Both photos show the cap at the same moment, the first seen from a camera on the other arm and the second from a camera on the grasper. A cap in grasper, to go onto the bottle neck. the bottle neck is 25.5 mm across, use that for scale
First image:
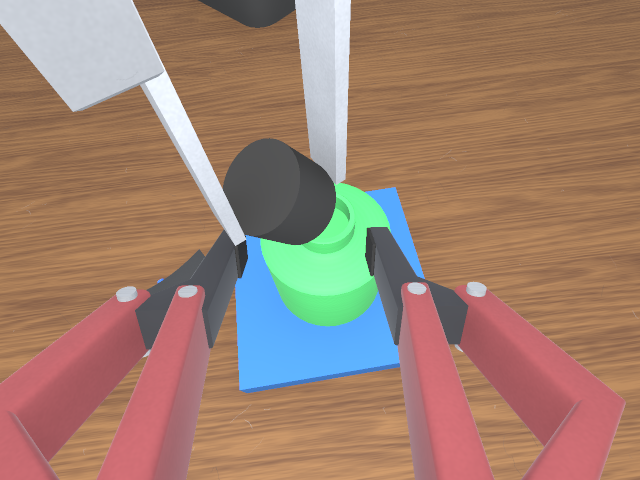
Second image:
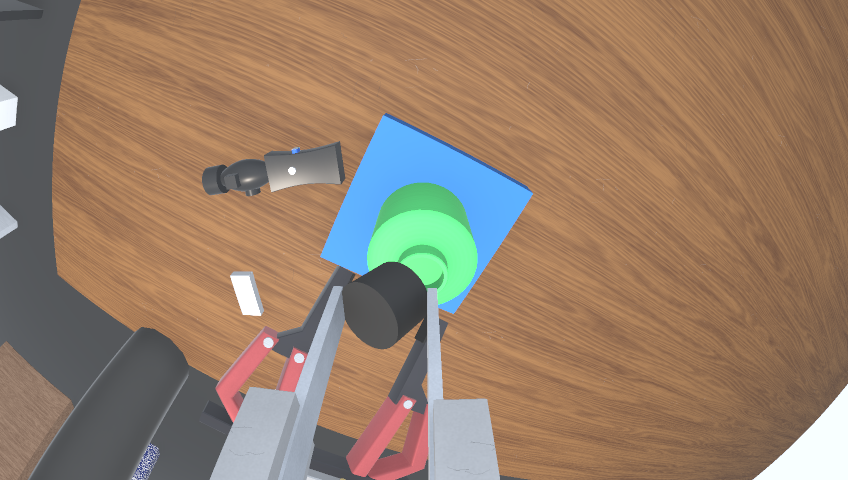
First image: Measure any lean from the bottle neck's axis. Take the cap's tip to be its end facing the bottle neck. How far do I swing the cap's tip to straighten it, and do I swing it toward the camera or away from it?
15°, toward the camera

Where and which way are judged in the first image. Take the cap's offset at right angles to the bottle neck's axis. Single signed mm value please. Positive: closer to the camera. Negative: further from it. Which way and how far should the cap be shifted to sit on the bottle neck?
-3.7

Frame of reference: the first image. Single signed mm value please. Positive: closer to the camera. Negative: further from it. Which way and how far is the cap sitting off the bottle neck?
3.7

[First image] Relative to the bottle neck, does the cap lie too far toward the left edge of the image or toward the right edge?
It lies too far toward the left edge.

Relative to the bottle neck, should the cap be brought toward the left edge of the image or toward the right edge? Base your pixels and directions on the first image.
It should be brought toward the right edge.

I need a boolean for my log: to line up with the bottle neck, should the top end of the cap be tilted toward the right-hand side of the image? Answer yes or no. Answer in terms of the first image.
yes

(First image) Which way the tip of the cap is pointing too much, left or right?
It points too much to the right.
